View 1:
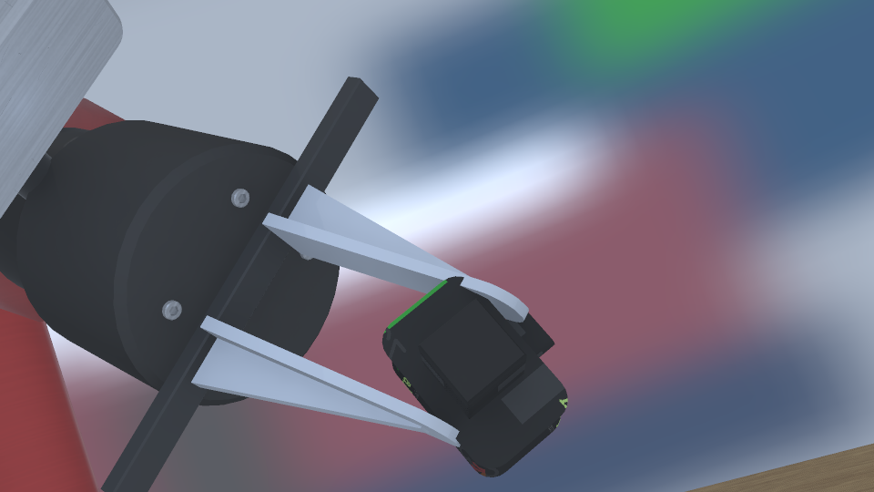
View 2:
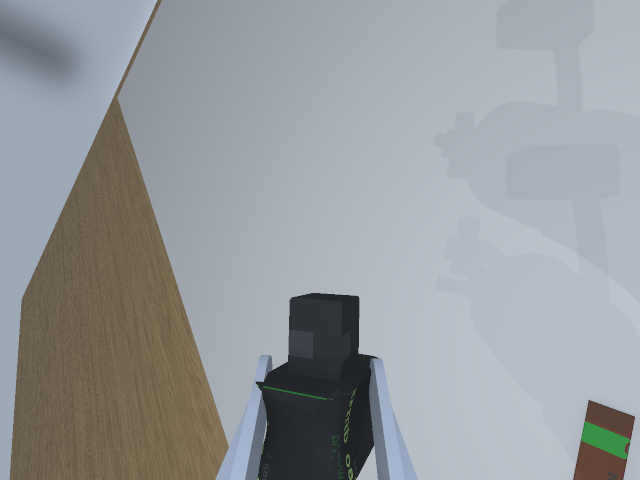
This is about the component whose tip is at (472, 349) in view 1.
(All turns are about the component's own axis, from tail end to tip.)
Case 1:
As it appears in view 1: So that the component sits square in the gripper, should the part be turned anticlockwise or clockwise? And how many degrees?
23 degrees anticlockwise
